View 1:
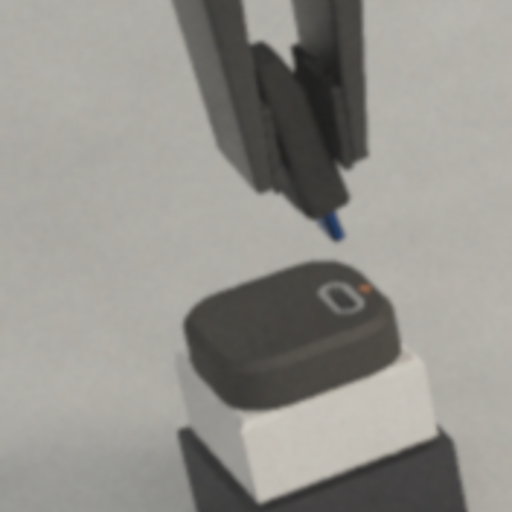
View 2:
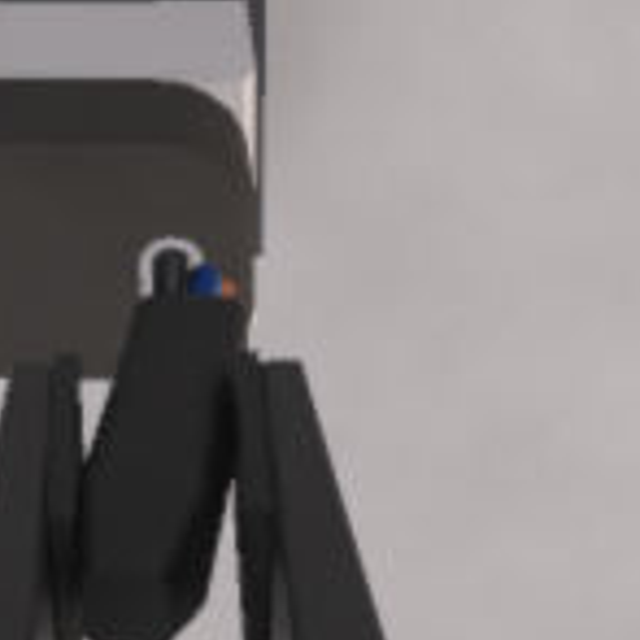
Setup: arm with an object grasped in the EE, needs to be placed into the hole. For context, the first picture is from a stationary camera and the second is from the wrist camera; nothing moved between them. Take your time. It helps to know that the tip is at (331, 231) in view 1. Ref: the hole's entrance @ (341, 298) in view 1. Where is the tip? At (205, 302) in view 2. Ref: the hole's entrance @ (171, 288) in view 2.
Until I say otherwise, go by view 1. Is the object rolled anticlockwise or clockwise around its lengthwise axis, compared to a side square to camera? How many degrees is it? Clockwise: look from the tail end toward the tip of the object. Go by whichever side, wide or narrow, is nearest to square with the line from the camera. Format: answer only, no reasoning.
Anticlockwise, 13°

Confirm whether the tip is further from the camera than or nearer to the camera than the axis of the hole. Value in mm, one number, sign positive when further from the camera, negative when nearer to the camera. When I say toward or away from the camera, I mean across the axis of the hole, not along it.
6

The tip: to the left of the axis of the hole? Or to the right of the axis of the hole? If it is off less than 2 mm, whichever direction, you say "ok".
ok

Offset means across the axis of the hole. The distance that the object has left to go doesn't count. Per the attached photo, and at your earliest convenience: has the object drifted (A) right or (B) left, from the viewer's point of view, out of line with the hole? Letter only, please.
A

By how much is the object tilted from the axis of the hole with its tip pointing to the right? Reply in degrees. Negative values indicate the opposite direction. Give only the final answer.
9

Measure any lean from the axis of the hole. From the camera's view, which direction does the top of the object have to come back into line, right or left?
Right

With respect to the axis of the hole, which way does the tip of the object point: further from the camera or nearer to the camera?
Further

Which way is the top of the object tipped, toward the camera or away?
toward
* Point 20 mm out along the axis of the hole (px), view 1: (319, 195)
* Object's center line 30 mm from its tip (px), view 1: (270, 86)
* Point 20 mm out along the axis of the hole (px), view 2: (176, 429)
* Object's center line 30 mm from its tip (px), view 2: (141, 549)
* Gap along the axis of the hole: 10 mm
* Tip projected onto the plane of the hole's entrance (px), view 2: (201, 239)
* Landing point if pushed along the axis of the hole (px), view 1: (342, 280)
